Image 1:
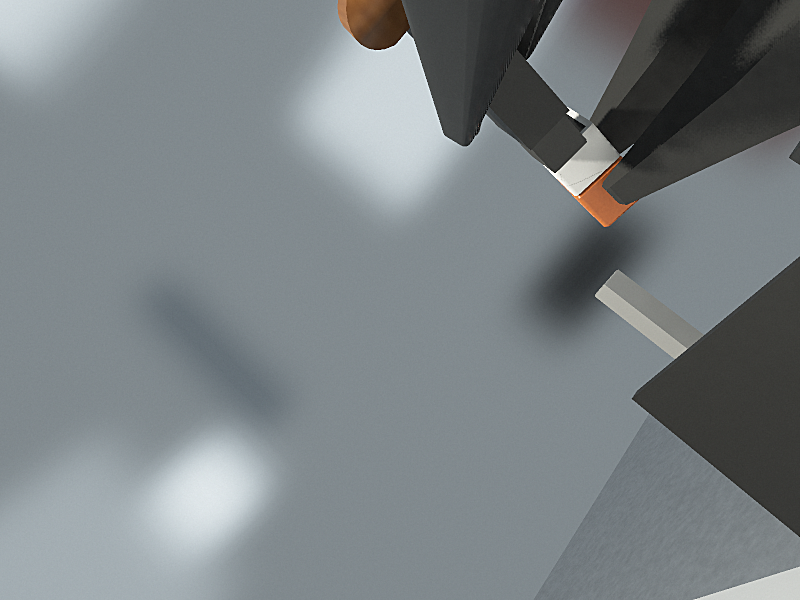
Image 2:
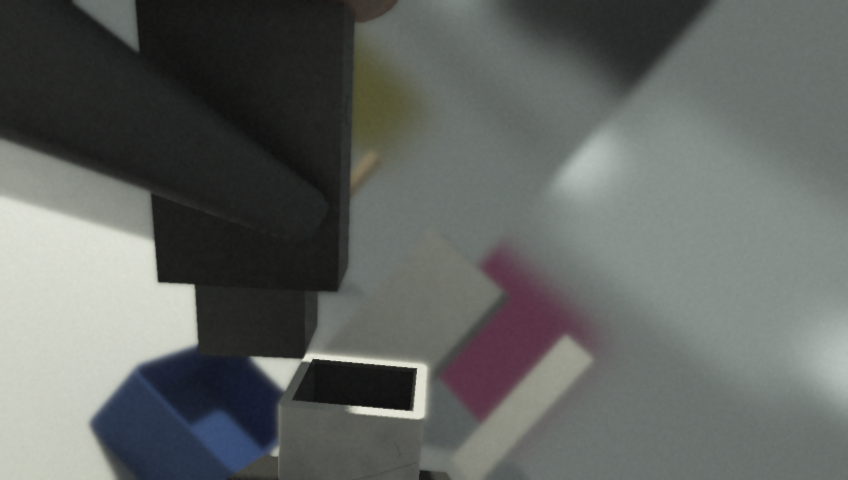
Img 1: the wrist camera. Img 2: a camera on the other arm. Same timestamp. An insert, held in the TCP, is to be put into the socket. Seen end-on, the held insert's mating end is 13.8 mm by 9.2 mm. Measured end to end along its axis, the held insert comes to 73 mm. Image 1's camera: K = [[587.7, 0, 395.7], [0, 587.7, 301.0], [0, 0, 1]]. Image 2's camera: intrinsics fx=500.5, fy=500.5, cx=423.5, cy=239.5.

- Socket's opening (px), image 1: [557, 135]
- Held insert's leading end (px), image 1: [559, 150]
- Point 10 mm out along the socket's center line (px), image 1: [530, 106]
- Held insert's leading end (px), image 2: [262, 341]
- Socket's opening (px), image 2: [359, 383]
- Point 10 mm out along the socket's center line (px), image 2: [362, 314]
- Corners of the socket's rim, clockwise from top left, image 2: [315, 360], [414, 369], [409, 409], [296, 398]
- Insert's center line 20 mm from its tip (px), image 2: [258, 200]
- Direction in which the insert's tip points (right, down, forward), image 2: [-0.06, 0.96, 0.26]
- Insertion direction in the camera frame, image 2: [-0.08, 0.96, 0.26]
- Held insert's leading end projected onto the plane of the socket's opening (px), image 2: [262, 363]
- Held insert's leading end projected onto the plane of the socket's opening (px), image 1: [568, 160]
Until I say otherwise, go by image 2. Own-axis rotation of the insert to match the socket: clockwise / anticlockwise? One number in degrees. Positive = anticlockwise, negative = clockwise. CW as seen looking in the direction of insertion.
-3.0
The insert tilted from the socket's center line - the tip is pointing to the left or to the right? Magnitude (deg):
Right, 1.0°
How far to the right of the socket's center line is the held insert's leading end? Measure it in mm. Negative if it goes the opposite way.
-13.1
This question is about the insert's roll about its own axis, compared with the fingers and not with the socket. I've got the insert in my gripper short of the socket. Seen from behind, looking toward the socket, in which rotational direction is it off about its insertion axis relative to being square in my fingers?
Clockwise
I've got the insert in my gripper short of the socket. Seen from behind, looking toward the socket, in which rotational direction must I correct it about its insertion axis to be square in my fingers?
Counter-clockwise
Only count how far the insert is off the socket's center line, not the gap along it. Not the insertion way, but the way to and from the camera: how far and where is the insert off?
5.9 mm too far from the camera
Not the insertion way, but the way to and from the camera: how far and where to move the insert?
5.9 mm closer to the camera
